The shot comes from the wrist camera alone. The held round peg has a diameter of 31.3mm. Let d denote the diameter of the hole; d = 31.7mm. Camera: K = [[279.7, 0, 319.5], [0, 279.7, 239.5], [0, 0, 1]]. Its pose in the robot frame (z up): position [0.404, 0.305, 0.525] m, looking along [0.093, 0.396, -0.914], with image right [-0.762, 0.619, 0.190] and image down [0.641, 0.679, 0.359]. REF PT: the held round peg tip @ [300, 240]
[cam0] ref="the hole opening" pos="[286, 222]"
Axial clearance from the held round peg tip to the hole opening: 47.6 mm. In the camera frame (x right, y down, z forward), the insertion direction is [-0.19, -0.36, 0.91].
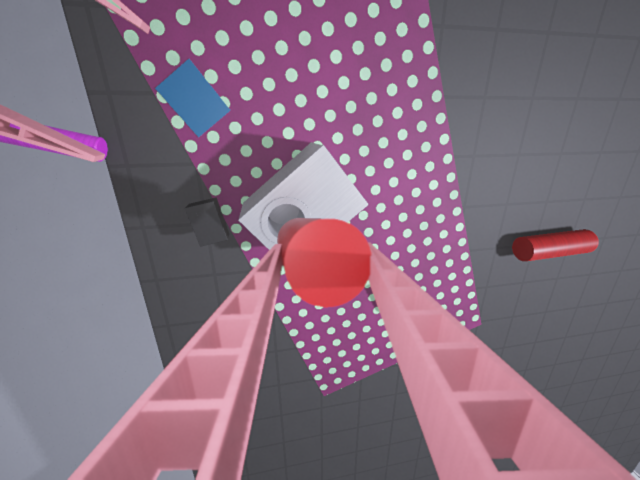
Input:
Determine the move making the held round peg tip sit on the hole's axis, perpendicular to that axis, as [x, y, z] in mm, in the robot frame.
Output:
[5.1, -2.2, 0.0]

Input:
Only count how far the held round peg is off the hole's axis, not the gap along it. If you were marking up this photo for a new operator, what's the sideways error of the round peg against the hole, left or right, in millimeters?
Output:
Right, 5.6 mm

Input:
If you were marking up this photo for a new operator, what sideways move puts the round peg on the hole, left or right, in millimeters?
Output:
Left, 5.6 mm

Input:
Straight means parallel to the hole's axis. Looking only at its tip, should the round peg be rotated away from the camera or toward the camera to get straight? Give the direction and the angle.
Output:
Toward the camera, 16°

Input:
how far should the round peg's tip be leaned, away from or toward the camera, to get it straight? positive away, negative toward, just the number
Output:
-16°

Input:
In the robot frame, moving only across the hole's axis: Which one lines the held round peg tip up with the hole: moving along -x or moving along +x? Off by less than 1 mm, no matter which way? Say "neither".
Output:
+x

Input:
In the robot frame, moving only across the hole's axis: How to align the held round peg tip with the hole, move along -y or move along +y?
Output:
-y

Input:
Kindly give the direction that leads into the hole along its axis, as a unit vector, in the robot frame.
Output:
[0.00, 0.00, -1.00]
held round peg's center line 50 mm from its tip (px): [310, 249]
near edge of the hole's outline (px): [281, 204]
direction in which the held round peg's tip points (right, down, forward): [-0.18, -0.08, 0.98]
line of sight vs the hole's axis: 18°
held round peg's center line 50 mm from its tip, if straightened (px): [312, 275]
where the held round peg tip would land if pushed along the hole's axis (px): [293, 220]
